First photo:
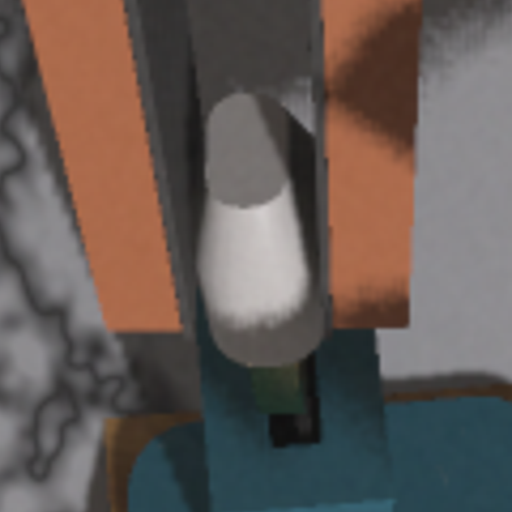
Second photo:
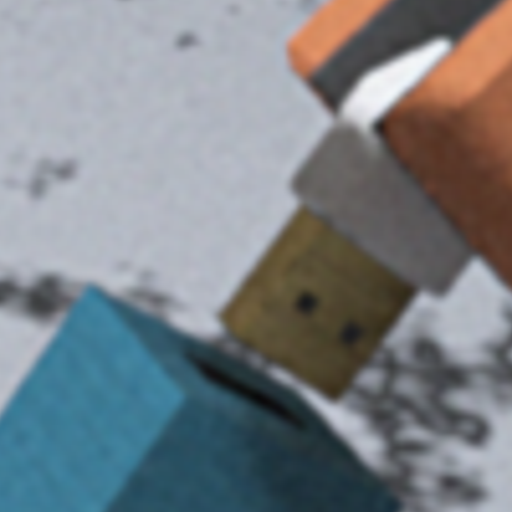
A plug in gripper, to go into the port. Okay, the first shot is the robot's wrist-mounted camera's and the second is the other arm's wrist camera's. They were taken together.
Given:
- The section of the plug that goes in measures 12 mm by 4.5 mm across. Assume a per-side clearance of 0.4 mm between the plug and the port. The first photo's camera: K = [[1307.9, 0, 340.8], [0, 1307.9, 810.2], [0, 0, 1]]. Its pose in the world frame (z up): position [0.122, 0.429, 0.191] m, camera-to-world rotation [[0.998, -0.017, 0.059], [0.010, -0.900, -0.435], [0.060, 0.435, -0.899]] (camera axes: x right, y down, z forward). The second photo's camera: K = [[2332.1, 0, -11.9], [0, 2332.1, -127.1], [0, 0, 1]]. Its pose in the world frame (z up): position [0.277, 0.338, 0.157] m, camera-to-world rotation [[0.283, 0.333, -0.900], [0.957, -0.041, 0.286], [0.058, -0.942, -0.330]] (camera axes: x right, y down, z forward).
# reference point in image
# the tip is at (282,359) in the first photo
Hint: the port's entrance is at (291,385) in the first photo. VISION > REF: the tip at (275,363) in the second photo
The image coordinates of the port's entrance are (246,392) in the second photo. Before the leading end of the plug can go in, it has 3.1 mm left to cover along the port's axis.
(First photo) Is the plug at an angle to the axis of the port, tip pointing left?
No
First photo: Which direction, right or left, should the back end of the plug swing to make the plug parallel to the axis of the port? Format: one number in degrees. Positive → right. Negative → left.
3
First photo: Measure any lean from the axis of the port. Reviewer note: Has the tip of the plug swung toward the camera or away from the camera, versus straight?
The tip has swung 5° toward the camera.
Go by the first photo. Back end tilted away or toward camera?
away
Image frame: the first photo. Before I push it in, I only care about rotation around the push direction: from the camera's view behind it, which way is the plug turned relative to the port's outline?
Clockwise
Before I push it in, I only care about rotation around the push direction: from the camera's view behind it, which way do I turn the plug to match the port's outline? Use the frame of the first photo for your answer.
Counterclockwise
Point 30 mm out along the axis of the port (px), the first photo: (280,210)
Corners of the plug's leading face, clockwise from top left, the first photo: (261,304), (306,303), (304,415), (258,416)
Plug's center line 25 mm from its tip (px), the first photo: (253,188)
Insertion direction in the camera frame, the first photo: [-0.01, 0.13, 0.99]
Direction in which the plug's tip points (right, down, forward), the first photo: [0.05, 0.20, 0.98]
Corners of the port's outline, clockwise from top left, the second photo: (177,348), (284,402), (315,436), (206,382)
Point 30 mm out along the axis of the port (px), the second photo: (456,92)
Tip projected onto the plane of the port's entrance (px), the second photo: (253,393)
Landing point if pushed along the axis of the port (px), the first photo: (283,373)
